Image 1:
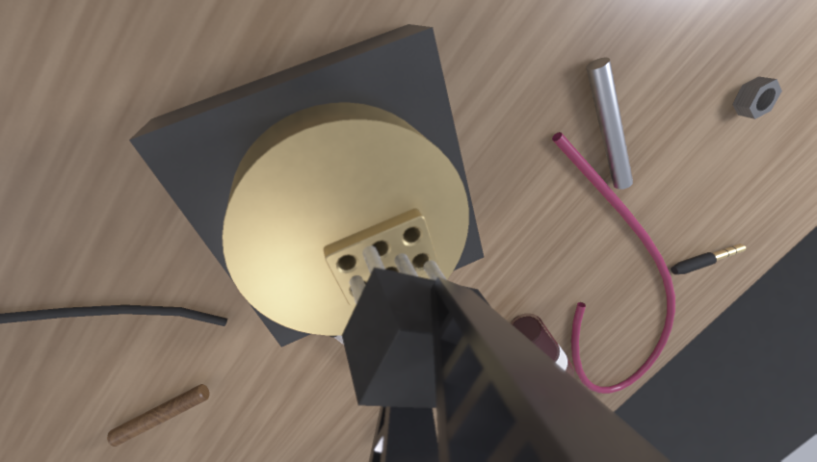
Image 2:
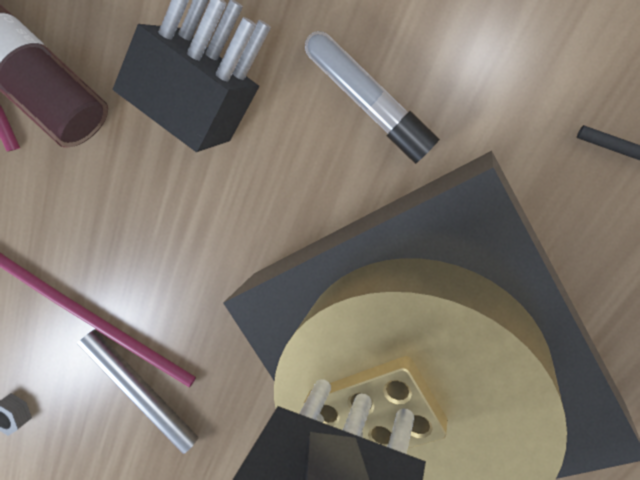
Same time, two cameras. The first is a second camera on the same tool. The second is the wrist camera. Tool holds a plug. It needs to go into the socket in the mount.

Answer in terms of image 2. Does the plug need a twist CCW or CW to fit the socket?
It needs a 42.4° twist CCW.

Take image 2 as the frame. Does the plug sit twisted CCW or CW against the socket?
It sits twisted 42.4° CW.

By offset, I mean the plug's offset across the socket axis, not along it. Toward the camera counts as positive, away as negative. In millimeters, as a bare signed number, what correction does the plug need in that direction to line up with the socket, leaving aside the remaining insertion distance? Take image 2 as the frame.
-1.8

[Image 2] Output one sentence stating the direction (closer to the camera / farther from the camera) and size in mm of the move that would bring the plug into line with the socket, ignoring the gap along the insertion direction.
Move it 1.8 mm farther from the camera.

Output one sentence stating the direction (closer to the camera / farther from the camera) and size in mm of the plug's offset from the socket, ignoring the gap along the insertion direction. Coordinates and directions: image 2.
The plug is 1.8 mm closer to the camera.

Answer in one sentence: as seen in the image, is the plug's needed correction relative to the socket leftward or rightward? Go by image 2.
Its needed correction is rightward.

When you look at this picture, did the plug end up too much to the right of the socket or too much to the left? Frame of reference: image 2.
left

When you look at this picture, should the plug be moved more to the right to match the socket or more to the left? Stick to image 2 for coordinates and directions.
right
